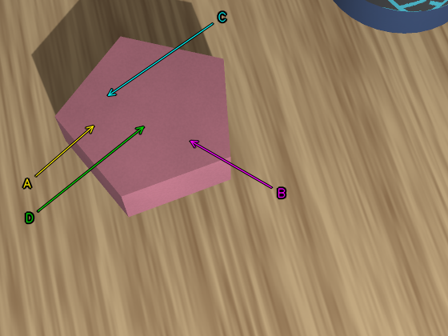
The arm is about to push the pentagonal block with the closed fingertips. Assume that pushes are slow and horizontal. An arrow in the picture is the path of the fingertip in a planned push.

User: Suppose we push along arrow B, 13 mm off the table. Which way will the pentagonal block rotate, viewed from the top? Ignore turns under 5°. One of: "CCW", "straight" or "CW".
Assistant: straight
